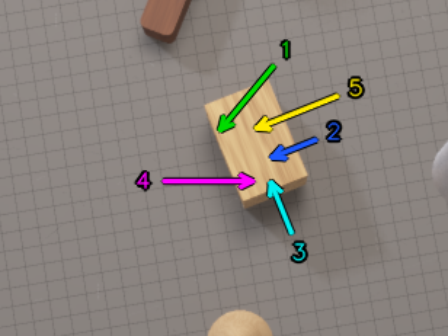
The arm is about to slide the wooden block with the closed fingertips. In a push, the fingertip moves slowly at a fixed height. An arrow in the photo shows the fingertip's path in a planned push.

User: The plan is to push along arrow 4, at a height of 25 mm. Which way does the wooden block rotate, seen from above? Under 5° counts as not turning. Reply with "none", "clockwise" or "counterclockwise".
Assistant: counterclockwise
